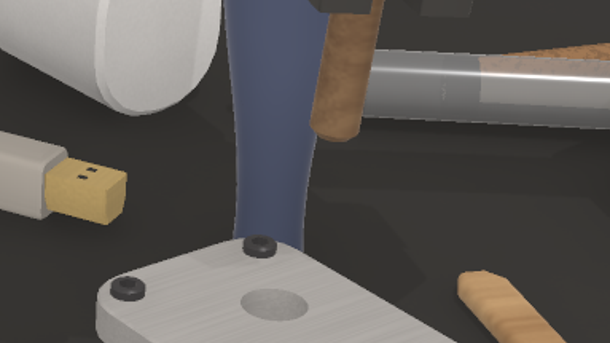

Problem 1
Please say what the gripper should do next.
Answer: Tilt the gripped pin's rear end 5° to the left, pivoting on its tip. Shift the gripped pin 6 mm to the left and 15 mm toward the viewer. Then slide it straight in.
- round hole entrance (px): (274, 304)
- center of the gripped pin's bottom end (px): (332, 135)
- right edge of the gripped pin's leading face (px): (349, 138)
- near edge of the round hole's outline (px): (272, 320)
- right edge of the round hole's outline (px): (308, 307)
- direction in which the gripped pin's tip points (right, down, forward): [-0.11, 0.93, 0.36]
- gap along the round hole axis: 21 mm
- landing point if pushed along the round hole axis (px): (322, 261)
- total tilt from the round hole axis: 6°
